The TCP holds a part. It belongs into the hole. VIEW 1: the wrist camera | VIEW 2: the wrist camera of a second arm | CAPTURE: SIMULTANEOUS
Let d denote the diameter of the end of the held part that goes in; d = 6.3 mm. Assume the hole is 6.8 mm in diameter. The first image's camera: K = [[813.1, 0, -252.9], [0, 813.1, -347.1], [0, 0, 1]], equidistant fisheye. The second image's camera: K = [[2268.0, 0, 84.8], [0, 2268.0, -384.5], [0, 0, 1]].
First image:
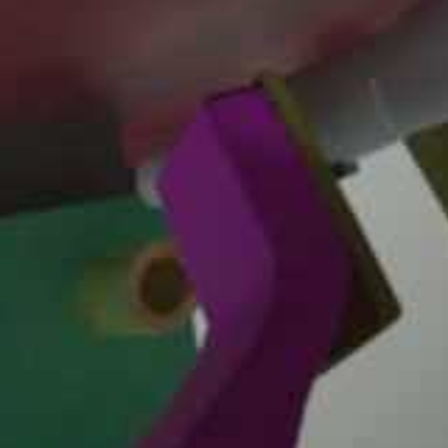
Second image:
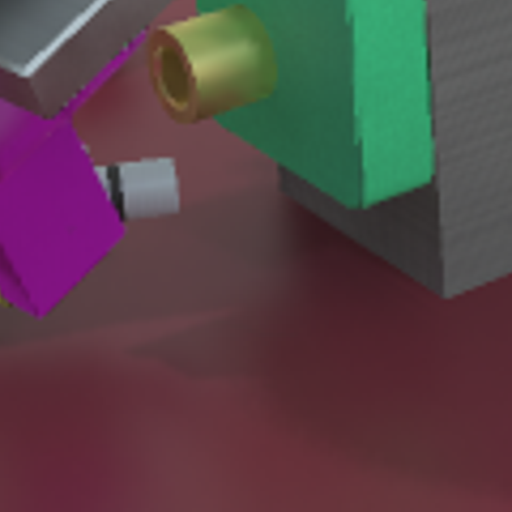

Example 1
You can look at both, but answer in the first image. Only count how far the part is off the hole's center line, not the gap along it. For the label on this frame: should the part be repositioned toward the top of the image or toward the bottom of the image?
Bottom
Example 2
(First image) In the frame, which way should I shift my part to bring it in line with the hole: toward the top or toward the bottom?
bottom
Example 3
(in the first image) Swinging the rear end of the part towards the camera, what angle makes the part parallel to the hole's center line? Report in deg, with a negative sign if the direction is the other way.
24
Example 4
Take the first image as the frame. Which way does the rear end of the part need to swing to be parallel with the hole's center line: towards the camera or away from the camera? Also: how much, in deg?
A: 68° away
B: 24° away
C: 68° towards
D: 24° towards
D
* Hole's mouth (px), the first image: (166, 284)
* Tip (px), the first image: (150, 181)
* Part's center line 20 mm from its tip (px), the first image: (314, 120)
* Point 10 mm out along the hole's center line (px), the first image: (225, 273)
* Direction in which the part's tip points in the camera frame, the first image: [-0.57, 0.60, 0.57]
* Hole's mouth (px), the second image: (172, 76)
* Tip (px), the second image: (175, 185)
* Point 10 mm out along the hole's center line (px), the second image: (95, 101)
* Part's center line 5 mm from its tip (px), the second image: (131, 191)
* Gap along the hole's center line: 1.4 mm
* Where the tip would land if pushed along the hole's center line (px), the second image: (185, 181)
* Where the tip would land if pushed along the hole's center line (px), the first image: (143, 184)
